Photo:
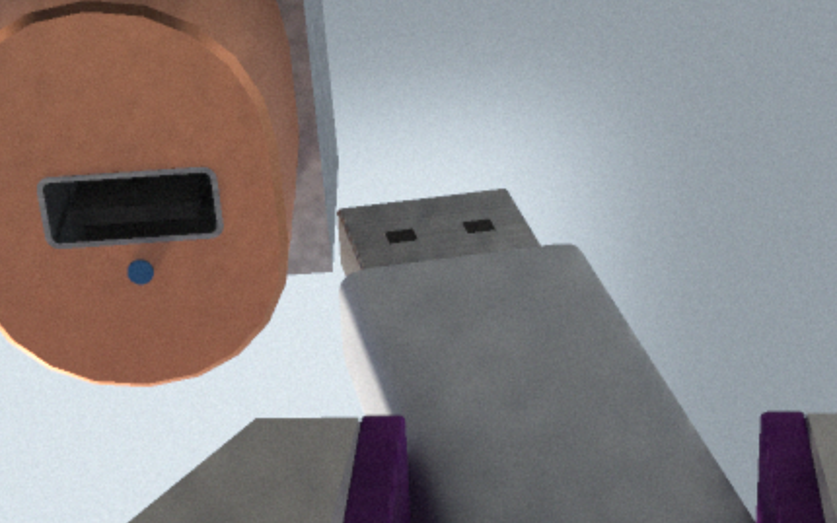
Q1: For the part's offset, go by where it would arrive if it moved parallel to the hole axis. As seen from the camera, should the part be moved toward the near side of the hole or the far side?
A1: far
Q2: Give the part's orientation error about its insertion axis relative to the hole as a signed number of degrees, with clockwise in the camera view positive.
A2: 2°
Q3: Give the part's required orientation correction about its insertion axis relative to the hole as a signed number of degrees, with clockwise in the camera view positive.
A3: -2°
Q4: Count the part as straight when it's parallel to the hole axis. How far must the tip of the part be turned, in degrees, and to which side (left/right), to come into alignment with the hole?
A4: 11 degrees, right
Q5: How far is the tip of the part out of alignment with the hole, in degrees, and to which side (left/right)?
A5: 11 degrees, left
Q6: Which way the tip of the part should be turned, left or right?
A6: It should be turned to the right.
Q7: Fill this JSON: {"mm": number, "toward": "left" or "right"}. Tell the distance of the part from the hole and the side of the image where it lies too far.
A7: {"mm": 21.0, "toward": "right"}
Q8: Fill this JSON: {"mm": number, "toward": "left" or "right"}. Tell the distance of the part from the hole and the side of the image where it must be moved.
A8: {"mm": 21.0, "toward": "left"}
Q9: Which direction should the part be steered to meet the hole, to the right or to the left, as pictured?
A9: It should be steered to the left.
